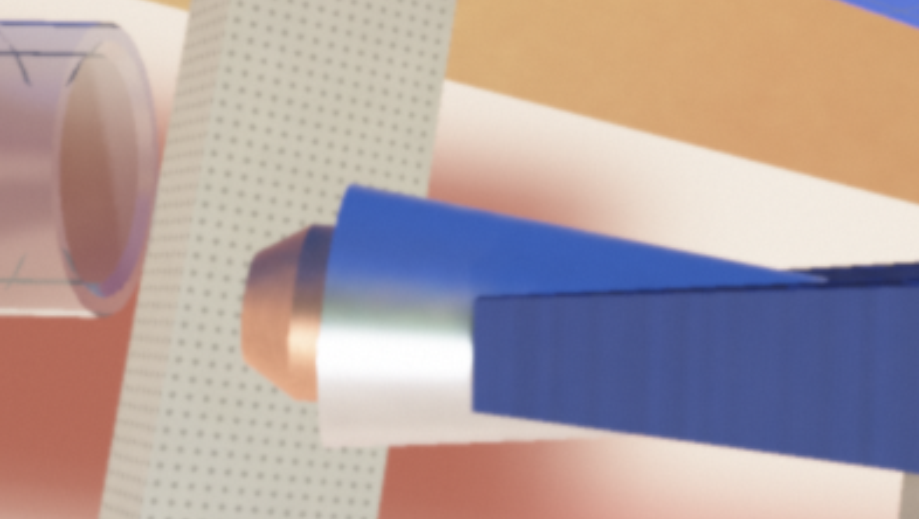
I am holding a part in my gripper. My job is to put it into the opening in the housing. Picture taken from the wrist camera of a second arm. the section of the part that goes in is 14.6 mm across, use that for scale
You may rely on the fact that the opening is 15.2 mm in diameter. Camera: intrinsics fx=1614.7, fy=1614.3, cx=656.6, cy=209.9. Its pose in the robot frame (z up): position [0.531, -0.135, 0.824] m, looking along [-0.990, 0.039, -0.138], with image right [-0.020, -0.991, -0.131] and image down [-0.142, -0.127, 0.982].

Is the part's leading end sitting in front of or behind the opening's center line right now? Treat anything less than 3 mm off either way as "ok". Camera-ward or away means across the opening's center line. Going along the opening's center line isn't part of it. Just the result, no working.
Behind
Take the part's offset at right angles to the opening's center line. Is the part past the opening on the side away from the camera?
Yes
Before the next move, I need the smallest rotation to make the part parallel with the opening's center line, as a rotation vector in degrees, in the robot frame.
[3, -1, 5]
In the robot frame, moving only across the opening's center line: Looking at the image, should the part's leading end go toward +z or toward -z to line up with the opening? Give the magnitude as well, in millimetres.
-z, 6.6 mm
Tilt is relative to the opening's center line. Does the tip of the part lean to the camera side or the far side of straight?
It leans to the camera side, by 5°.
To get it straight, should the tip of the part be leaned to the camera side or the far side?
Lean it 5° to the far side.
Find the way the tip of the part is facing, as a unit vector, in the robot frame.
[0.09, 0.99, 0.05]
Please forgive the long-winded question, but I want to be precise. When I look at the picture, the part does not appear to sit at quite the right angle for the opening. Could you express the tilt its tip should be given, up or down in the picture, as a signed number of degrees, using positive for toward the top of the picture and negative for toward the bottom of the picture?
-3°
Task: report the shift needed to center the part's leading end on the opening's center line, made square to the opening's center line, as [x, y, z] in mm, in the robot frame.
[28.3, 0.7, -6.6]
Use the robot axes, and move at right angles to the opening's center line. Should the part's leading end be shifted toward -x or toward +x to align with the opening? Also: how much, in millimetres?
+x, 28.3 mm
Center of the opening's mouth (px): (110, 169)
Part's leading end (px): (252, 307)
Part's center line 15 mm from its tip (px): (435, 322)
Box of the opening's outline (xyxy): [64, 53, 149, 285]
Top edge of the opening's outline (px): (113, 54)
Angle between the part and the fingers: 6°
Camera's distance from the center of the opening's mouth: 11.2 cm
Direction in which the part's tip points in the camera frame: [-0.99, -0.09, -0.06]
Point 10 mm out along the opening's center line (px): (261, 173)
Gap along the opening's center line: 2.2 mm
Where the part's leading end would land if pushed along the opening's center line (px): (226, 306)
